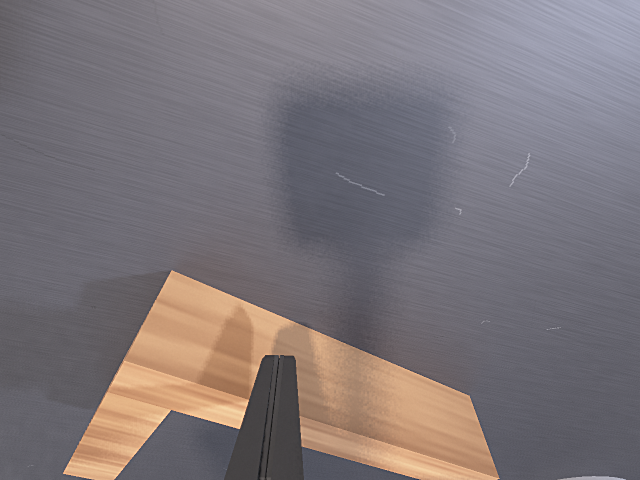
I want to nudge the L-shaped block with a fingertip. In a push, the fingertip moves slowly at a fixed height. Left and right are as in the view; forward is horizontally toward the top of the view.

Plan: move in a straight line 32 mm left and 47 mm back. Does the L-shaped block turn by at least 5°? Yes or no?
Yes
